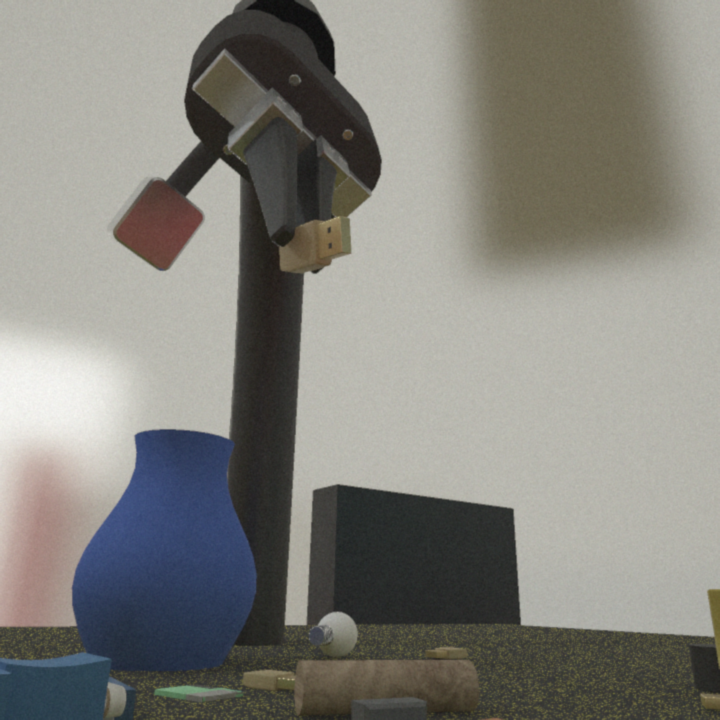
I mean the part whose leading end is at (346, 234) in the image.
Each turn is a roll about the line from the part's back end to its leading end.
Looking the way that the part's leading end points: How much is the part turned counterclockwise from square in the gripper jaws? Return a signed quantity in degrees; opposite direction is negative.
-30

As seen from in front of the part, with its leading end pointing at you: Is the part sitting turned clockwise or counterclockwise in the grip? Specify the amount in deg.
30 degrees counterclockwise

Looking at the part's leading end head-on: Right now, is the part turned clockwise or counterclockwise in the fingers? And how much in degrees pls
30 degrees counterclockwise

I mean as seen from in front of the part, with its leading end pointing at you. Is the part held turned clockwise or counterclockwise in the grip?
counterclockwise
